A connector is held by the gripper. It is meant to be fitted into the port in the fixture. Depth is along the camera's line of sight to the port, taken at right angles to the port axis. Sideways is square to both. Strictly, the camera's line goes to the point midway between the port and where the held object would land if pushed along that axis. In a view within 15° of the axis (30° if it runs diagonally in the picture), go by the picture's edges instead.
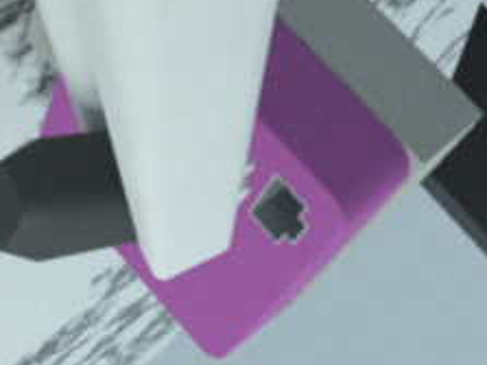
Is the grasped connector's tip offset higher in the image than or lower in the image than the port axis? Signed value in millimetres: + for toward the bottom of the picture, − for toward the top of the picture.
-10.1
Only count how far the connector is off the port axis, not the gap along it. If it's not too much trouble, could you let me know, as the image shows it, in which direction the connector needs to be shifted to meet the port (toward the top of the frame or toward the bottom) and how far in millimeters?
Toward the bottom of the frame, 10.1 mm
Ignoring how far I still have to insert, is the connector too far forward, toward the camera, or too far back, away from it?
It's too far forward.
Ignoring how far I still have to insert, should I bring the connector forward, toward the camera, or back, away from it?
I should bring it back.
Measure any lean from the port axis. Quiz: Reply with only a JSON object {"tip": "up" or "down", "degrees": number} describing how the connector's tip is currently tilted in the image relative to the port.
{"tip": "down", "degrees": 17}
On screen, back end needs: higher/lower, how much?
Lower, 17°
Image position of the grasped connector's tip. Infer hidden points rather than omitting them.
(228, 170)
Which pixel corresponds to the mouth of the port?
(277, 209)
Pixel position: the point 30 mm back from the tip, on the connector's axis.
(69, 196)
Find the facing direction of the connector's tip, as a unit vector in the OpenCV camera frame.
[0.74, -0.12, 0.66]
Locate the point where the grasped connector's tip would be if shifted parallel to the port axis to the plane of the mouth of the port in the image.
(269, 143)
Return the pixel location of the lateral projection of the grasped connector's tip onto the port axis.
(238, 238)
